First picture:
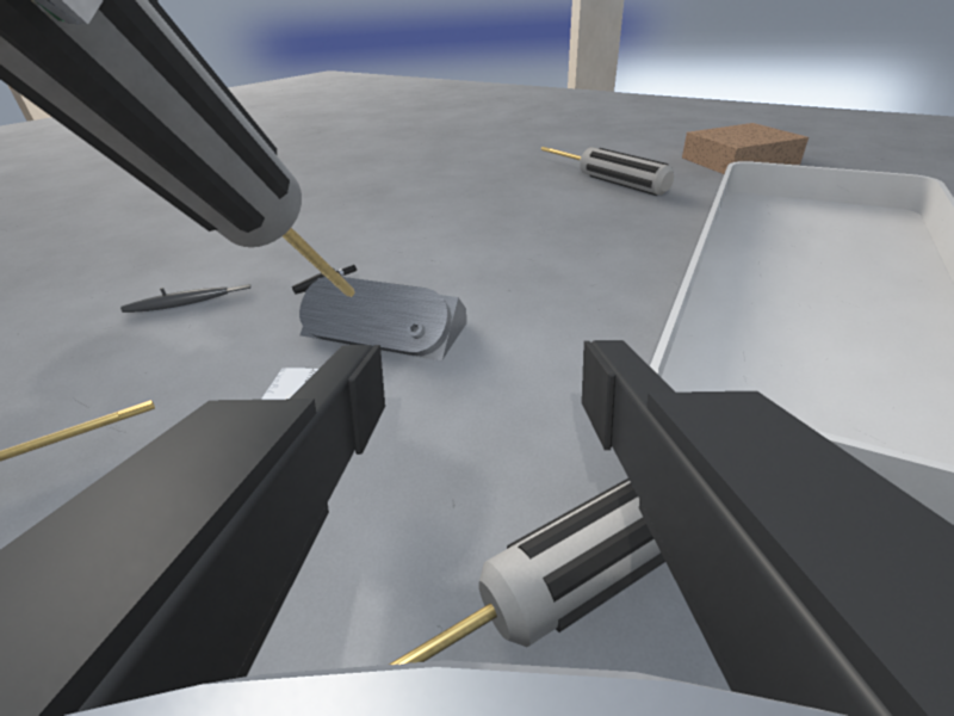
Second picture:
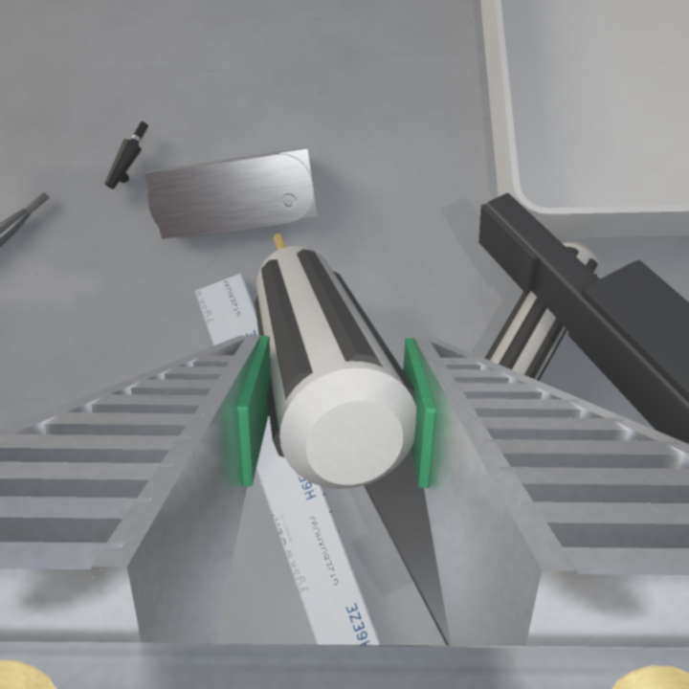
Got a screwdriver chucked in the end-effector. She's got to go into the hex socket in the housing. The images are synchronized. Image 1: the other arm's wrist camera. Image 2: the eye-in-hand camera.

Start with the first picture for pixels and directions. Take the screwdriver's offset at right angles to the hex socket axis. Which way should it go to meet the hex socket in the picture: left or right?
Right

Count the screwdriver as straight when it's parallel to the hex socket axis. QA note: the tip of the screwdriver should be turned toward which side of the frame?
Right

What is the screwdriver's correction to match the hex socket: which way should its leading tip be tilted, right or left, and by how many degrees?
Right, 7 degrees

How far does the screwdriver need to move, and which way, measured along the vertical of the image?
3.4 mm toward the top

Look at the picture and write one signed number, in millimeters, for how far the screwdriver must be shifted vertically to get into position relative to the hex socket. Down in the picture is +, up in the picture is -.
-3.4 mm

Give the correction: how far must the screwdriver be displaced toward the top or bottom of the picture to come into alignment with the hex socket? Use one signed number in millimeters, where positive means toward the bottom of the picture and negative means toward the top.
-3.4 mm

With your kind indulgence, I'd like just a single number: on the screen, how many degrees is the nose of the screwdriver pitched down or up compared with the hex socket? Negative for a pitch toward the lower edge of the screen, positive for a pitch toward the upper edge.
+3°

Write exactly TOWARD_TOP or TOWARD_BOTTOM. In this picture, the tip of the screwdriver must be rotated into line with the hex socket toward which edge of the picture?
TOWARD_BOTTOM

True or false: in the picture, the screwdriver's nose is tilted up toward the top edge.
True
